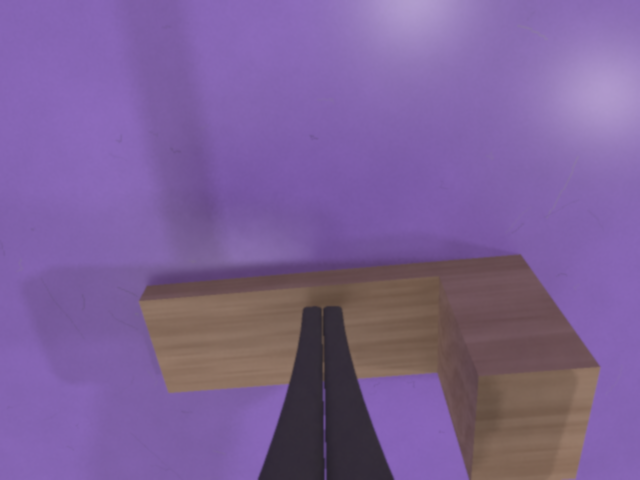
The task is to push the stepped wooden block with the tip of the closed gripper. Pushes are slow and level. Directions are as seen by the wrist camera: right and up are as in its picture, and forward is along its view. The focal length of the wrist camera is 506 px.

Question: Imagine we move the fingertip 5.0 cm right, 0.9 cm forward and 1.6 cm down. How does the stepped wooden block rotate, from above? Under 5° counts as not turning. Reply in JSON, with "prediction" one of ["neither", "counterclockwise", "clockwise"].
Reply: {"prediction": "neither"}
